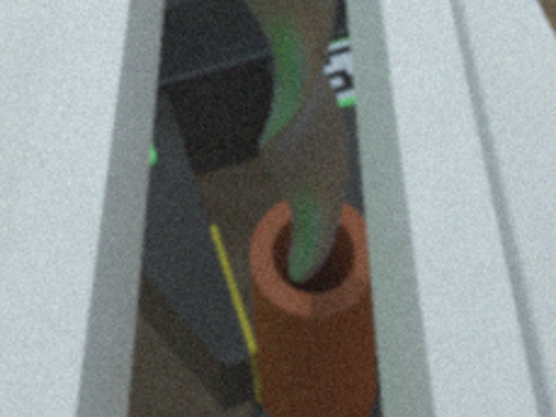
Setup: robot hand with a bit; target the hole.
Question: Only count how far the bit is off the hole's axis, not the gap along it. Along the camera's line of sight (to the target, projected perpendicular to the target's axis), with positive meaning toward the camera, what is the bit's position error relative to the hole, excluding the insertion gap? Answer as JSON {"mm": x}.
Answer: {"mm": 4.7}

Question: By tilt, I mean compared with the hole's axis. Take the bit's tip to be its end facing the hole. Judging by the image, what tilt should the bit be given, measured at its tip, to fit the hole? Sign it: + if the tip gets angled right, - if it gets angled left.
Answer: -3°

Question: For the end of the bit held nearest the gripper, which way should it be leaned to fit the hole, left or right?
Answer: right
